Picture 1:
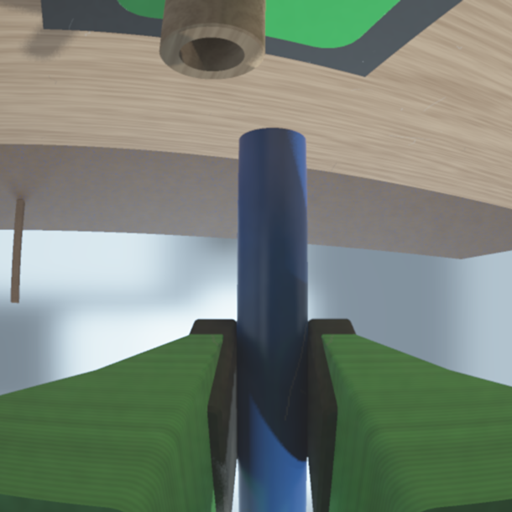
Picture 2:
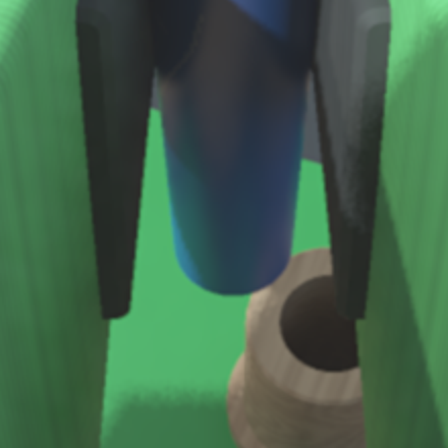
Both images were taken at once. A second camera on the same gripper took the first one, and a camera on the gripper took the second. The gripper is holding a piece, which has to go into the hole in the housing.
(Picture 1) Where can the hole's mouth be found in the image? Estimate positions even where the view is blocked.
(211, 55)

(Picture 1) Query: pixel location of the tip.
(272, 141)

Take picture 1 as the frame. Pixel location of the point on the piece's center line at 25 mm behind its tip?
(272, 295)

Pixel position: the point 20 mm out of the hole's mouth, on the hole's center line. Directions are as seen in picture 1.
(206, 163)

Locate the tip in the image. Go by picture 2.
(233, 242)

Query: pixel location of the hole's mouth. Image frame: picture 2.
(333, 322)

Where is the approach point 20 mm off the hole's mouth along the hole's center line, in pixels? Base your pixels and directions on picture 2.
(350, 244)

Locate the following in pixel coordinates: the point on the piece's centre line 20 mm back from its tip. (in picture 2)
(233, 135)

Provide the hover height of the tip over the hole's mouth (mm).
15

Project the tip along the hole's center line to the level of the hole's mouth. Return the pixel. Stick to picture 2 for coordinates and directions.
(233, 303)

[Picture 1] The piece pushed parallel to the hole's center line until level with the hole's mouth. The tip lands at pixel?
(272, 61)

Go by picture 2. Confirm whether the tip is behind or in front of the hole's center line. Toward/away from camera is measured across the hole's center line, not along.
behind

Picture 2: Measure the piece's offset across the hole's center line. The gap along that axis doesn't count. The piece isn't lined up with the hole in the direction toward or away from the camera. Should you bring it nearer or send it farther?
Nearer

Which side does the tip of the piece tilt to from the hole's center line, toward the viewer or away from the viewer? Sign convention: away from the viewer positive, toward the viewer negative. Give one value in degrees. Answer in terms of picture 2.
0

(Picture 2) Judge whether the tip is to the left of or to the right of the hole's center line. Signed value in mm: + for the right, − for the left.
-10

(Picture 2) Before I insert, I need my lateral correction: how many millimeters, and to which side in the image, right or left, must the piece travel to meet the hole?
10 mm, right
